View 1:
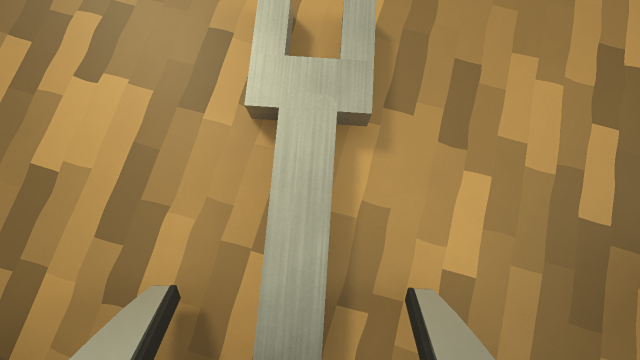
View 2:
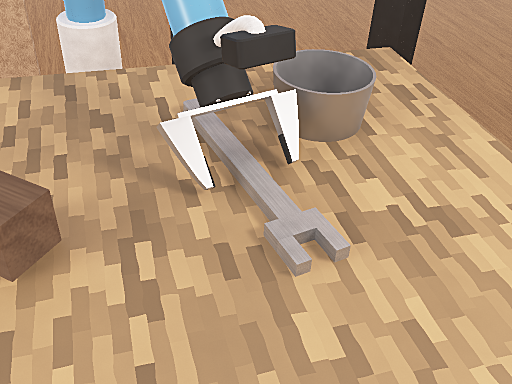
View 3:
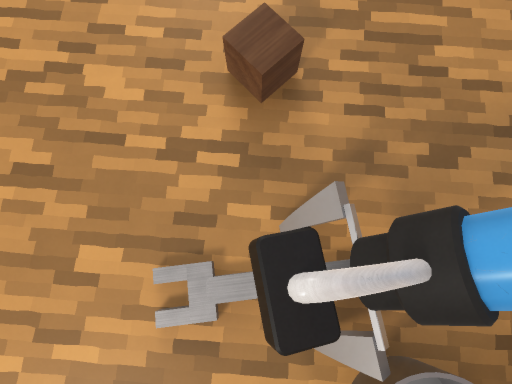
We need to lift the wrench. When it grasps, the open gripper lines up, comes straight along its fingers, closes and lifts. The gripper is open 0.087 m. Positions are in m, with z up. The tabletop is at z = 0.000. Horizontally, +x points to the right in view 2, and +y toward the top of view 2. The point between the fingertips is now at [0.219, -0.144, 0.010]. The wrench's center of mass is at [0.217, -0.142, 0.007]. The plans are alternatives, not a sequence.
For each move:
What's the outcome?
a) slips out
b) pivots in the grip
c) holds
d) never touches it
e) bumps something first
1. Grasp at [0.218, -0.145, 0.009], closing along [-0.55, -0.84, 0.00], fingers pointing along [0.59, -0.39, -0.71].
a
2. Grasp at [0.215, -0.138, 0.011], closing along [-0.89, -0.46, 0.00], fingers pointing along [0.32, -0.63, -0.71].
e
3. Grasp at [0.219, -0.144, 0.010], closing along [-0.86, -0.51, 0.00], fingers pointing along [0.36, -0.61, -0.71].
c
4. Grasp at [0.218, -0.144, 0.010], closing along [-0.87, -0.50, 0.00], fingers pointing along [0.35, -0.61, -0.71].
c
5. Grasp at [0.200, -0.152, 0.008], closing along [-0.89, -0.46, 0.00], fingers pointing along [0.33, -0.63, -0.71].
c
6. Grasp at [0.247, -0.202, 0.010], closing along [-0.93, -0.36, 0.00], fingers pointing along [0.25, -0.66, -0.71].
b
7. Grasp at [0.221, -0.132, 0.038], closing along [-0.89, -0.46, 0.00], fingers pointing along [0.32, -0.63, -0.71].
d
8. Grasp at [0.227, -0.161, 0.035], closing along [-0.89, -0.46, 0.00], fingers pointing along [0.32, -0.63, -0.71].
d
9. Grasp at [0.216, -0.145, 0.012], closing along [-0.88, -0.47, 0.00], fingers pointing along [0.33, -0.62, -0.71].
c
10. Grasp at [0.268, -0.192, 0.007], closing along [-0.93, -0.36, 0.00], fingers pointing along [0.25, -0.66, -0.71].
b
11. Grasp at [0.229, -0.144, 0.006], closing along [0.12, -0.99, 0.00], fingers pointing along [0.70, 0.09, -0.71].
e
